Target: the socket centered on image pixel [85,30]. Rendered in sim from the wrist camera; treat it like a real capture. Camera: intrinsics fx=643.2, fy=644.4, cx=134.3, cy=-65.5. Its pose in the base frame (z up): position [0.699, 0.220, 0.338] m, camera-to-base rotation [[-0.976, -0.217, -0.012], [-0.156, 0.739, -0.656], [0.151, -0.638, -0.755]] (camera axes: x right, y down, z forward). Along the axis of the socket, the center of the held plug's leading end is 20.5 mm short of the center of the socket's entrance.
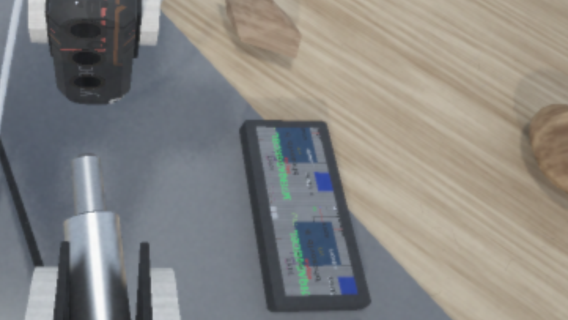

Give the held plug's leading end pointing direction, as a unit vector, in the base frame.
[0.30, -0.95, 0.04]
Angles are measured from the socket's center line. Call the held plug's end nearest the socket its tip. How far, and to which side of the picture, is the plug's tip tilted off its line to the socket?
8° to the left
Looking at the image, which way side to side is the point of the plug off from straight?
Left
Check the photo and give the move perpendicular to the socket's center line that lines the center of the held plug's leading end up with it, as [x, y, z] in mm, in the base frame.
[1.7, 0.9, 10.2]
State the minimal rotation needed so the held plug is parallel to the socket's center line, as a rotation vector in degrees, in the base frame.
[-1, -1, -8]
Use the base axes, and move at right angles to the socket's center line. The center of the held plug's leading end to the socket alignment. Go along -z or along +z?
+z
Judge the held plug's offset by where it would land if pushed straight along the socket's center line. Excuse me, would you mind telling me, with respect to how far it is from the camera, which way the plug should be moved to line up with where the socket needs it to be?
Nearer the camera
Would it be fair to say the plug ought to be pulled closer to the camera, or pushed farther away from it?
pulled
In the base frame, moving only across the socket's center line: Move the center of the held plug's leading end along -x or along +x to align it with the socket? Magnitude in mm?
1.7 mm +x
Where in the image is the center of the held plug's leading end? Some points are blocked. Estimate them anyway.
[85, 156]
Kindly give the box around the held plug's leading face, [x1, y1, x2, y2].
[75, 153, 95, 160]
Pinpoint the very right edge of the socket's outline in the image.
[101, 31]
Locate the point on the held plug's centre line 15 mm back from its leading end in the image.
[93, 245]
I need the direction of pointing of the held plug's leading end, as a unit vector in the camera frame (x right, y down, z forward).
[-0.14, -0.79, 0.59]
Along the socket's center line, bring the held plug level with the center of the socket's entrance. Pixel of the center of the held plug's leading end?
[90, 55]
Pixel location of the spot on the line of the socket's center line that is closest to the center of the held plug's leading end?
[79, 137]
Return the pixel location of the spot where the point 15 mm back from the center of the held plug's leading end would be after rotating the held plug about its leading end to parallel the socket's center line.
[81, 246]
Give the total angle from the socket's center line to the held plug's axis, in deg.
8
